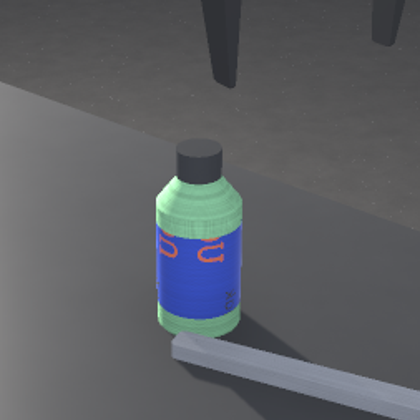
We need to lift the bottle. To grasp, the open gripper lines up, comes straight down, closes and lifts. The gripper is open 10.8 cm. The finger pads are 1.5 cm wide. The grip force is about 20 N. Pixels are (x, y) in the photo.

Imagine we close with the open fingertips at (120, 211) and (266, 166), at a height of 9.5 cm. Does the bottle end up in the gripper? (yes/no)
yes
